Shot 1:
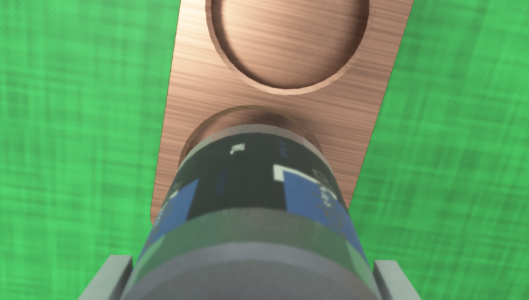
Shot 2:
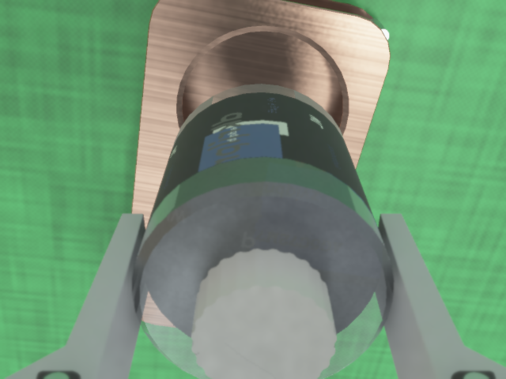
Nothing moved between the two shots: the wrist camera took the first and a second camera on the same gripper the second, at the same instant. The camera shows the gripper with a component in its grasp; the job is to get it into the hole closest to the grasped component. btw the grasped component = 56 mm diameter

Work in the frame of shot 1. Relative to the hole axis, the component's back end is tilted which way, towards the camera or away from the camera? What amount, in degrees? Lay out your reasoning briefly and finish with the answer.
Leading end at (255, 200)
30 mm back along its center line: (254, 253)
If it were straight, that would be at (254, 248)
The difference has a component of 5.1 px away from the camera
At about 3.19 px/mm, that's 5.1 / 3.19 = 1.6 mm
Its back end leans asin(1.6 / 30) = 3° that way, so its leading end points towards the camera
Final answer: away, 3 degrees

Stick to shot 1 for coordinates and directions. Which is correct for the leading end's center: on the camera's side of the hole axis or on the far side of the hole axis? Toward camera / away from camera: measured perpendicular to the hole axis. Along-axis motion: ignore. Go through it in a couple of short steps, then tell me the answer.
Shot 1: leading end at (255, 200), hole at (252, 178)
Shot 2: leading end at (259, 167), hole at (262, 112)
Let g be the gap along the axis, d the offset away from shot 1's camera, and s the offset to the right in shot 1
s ≈ 1.4 mm
In shot 1 it looks 7.4 mm out along the axis: 0.39 g + 0.92 d - 0.01 s = 7.4
In shot 2 it looks 17.2 mm out along the axis: 0.39 g - 0.92 d - 0.05 s = 17.2
Solving: g = 31.6 mm, d = -5.4 mm
Final answer: camera's side

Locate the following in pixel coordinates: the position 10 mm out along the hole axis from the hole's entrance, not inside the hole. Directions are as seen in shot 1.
(252, 188)

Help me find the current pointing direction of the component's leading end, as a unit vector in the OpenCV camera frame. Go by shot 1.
[-0.01, -0.37, 0.93]

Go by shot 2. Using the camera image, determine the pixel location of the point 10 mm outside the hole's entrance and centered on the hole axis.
(263, 124)

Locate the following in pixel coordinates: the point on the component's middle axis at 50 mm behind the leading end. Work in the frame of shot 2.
(261, 256)

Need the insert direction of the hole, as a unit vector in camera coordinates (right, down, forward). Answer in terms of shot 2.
[0.00, -0.51, 0.86]

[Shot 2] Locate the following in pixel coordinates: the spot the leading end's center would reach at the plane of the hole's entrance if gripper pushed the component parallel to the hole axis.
(258, 126)

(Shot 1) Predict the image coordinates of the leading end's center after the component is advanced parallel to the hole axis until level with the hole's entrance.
(256, 166)

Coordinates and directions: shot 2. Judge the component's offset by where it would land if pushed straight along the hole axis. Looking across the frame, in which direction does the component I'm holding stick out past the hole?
To the left.

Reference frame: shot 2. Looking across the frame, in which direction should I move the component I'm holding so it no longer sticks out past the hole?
To the right.
